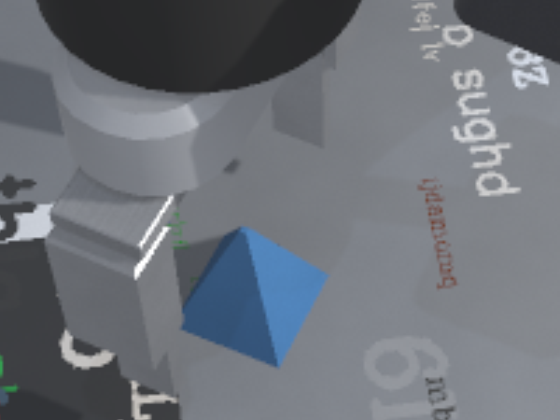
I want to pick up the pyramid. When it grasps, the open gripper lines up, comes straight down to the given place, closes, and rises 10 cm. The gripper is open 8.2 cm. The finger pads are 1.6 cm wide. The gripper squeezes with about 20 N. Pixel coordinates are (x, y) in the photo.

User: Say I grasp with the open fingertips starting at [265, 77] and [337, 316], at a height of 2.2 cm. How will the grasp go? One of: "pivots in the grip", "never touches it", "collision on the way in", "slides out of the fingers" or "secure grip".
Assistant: never touches it
